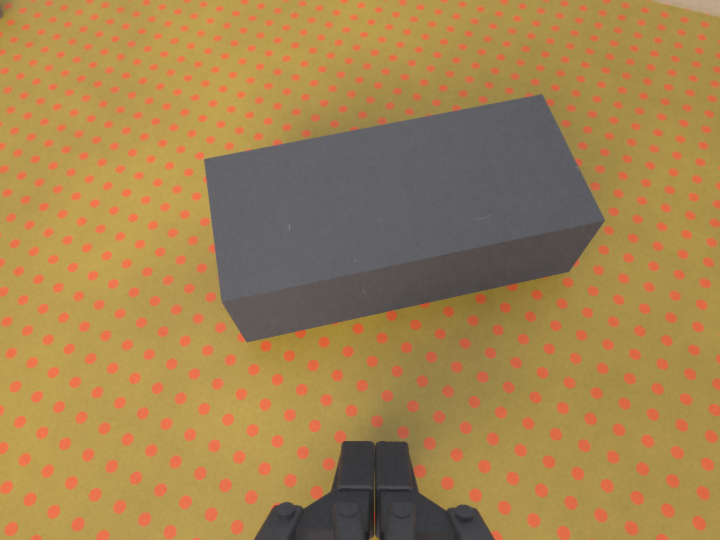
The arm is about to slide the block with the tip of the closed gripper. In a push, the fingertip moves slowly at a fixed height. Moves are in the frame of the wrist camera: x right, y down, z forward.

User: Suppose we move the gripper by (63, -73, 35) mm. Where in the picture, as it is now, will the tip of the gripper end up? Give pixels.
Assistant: (546, 229)

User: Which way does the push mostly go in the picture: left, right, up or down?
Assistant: up

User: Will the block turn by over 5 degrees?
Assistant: Yes.
